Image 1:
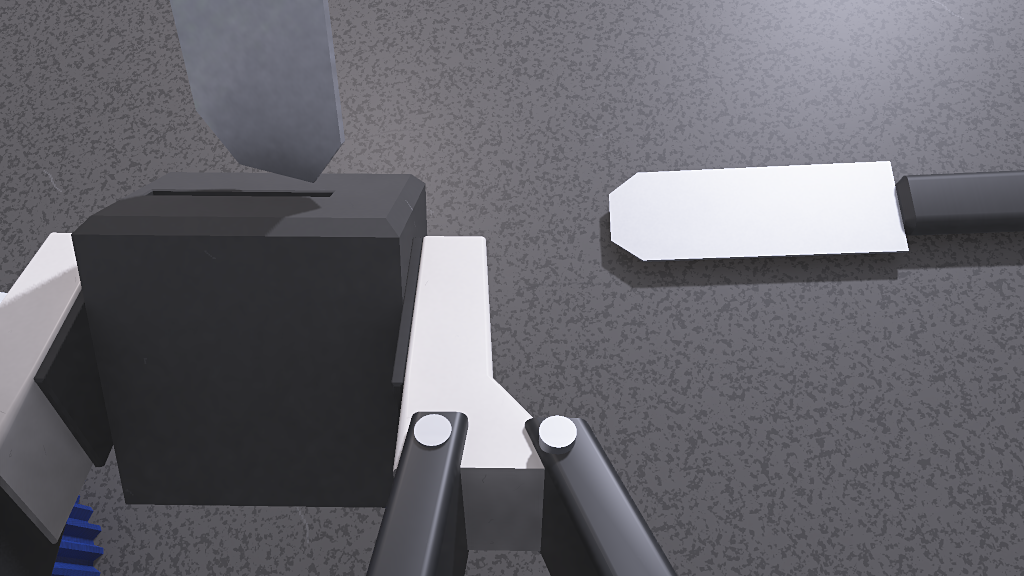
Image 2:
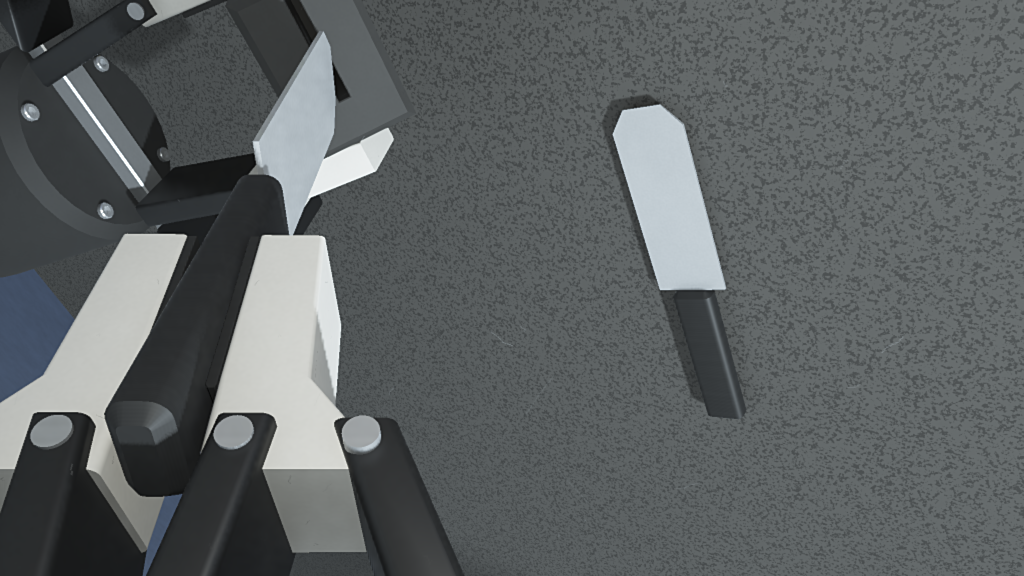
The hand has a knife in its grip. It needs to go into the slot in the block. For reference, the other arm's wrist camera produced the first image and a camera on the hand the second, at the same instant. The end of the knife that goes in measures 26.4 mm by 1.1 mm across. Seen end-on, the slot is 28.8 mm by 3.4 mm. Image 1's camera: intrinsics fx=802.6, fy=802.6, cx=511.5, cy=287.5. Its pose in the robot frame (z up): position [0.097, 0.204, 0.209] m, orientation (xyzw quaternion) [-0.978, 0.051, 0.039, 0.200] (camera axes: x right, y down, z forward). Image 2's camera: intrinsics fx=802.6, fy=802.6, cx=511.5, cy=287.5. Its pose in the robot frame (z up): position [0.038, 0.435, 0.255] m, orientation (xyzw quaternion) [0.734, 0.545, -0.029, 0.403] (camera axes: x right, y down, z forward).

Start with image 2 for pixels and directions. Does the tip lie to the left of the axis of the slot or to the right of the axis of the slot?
Right
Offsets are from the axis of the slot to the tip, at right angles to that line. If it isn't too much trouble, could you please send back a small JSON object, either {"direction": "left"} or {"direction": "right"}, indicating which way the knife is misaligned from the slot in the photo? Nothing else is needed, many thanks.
{"direction": "right"}
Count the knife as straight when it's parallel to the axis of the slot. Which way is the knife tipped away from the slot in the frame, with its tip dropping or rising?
rising
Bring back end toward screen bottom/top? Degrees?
Toward screen top, 7°
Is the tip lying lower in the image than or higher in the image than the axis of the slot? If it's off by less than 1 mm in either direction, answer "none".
Lower
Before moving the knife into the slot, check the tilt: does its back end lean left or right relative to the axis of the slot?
Left
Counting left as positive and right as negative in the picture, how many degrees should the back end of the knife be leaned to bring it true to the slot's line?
-14°
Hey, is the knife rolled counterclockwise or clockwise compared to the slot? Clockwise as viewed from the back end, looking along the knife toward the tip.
Clockwise
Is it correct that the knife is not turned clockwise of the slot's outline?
No
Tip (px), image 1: [276, 172]
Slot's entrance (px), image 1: [239, 192]
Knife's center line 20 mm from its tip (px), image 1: [253, 46]
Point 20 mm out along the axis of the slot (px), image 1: [223, 60]
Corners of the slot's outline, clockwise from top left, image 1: [143, 194], [152, 189], [333, 190], [328, 196]
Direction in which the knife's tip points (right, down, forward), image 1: [-0.01, 0.80, 0.60]
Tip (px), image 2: [332, 73]
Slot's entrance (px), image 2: [318, 50]
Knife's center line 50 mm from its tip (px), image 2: [293, 152]
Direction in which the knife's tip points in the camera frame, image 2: [-0.02, -0.56, 0.83]
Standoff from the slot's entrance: 3 mm
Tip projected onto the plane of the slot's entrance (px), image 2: [331, 70]
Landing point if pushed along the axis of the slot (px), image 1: [278, 192]
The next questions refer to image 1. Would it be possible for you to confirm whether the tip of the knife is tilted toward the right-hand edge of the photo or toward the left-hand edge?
It is tilted toward the right-hand edge.
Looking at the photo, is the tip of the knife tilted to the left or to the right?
To the right.
